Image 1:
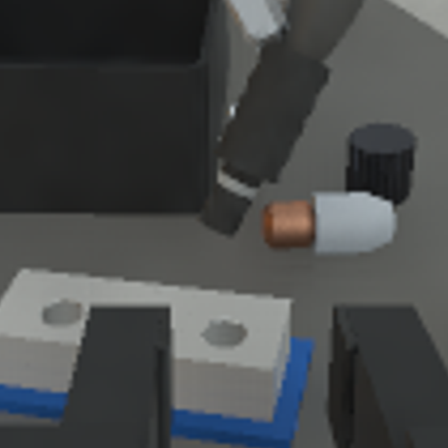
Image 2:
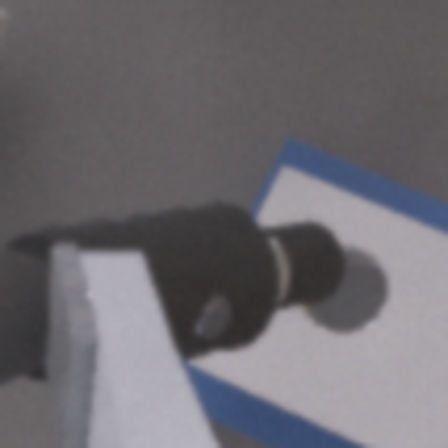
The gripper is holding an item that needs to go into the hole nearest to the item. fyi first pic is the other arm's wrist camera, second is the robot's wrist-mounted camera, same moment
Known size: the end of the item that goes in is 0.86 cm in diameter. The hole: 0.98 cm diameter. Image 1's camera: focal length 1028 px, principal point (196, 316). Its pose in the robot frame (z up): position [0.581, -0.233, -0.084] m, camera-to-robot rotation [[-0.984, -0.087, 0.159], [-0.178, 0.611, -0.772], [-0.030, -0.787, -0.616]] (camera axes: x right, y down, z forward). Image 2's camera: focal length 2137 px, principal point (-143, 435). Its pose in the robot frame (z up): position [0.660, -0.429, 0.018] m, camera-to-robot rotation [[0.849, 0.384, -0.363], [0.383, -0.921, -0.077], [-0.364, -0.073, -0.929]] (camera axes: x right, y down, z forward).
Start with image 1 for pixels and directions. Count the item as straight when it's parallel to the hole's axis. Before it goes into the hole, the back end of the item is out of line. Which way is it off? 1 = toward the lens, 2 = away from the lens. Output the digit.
2
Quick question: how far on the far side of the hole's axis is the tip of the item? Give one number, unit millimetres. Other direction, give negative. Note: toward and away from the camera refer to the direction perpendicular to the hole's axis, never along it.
0.6
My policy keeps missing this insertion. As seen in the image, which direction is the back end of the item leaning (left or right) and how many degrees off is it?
Right, 26 degrees
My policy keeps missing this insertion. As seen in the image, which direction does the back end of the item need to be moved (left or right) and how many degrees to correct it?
Left, 26 degrees
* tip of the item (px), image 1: (216, 228)
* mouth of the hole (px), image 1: (224, 333)
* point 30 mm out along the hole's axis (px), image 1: (222, 221)
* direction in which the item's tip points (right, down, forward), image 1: [-0.42, 0.87, 0.27]
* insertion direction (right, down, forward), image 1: [0.03, 0.79, 0.62]
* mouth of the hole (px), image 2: (343, 290)
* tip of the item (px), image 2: (313, 261)
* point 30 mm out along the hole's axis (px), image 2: (299, 250)
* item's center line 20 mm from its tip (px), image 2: (180, 284)
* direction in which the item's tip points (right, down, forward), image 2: [0.78, -0.16, 0.61]
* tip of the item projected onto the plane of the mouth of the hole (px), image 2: (353, 297)
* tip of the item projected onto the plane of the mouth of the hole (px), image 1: (218, 331)
